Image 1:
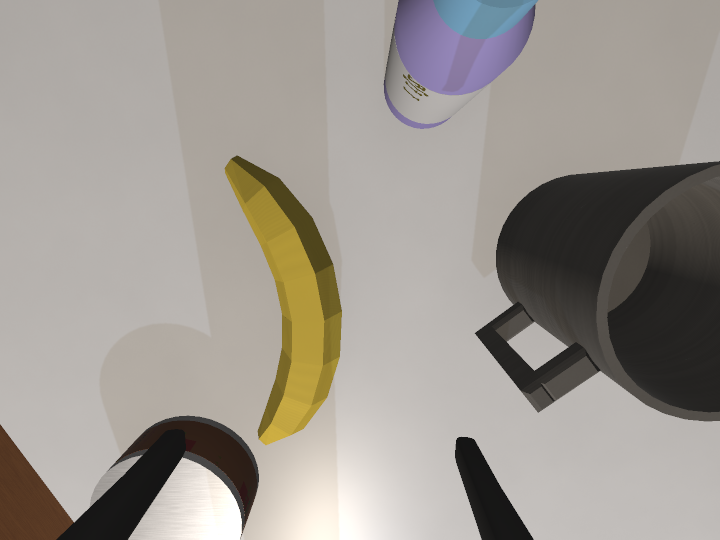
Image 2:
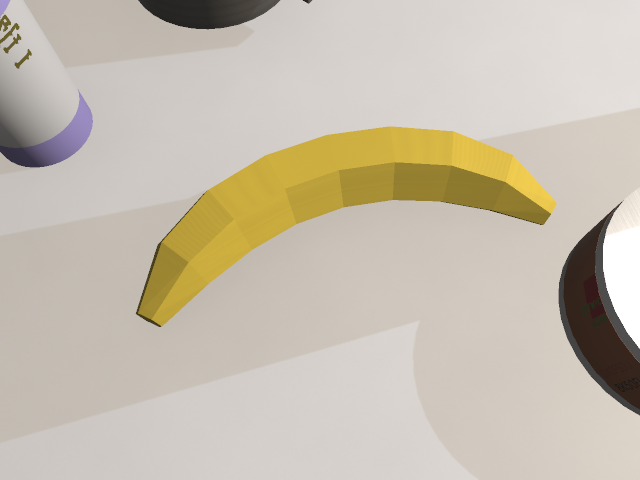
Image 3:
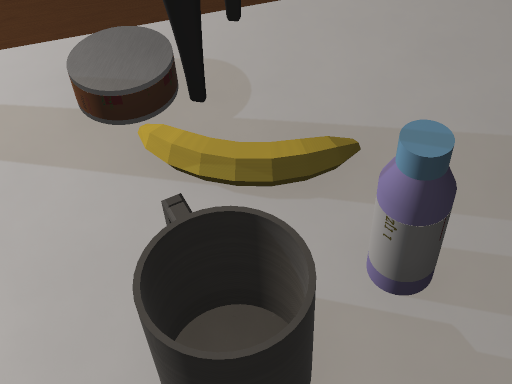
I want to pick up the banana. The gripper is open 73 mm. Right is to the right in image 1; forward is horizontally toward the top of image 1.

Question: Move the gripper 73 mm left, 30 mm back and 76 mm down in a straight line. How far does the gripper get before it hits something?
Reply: All the way
